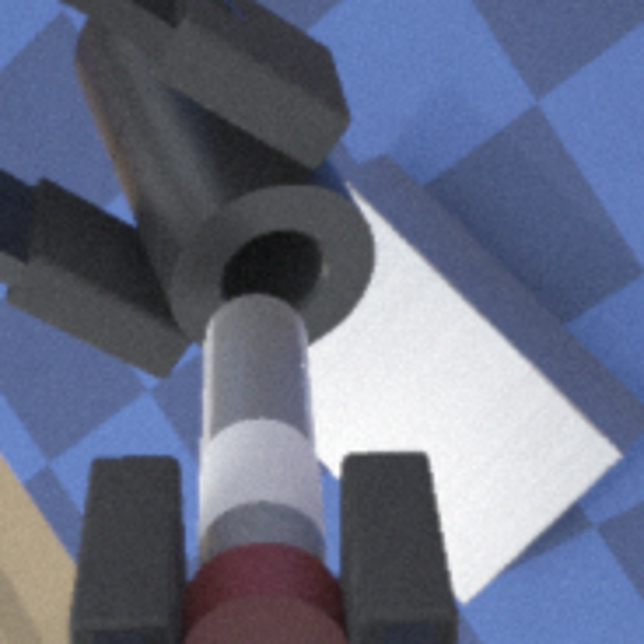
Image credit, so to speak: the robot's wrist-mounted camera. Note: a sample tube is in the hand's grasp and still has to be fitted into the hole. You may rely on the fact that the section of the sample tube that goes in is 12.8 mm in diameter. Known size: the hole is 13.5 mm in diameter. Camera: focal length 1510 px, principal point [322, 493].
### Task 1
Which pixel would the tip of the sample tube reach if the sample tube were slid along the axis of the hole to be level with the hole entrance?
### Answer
[238, 298]

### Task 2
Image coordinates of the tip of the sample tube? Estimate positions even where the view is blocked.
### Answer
[256, 337]

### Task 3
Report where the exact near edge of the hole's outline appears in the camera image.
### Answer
[257, 240]

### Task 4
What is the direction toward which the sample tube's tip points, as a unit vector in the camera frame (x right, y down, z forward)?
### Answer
[-0.05, -0.53, 0.85]

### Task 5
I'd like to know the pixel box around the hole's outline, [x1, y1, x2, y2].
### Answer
[225, 233, 324, 318]

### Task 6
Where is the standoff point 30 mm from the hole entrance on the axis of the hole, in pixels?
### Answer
[352, 430]

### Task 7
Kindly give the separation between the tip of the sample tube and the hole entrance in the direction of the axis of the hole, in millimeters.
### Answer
8.1 mm

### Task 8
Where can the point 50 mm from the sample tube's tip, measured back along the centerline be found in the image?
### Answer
[262, 563]

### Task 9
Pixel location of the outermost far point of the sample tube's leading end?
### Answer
[272, 375]

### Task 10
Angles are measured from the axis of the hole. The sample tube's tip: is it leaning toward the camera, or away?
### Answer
away

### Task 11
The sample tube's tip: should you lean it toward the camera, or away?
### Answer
toward

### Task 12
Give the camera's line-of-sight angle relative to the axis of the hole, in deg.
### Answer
41.5°

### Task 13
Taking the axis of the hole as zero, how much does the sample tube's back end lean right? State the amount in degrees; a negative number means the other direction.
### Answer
-9.8

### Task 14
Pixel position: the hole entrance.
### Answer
[275, 276]
